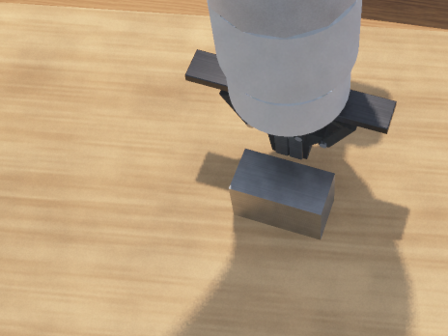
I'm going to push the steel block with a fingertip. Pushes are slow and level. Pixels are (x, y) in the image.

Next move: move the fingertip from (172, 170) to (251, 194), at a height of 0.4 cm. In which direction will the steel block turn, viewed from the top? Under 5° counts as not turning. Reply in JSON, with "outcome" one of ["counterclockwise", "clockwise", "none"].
{"outcome": "none"}

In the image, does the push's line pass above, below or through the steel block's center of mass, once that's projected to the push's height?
Through it
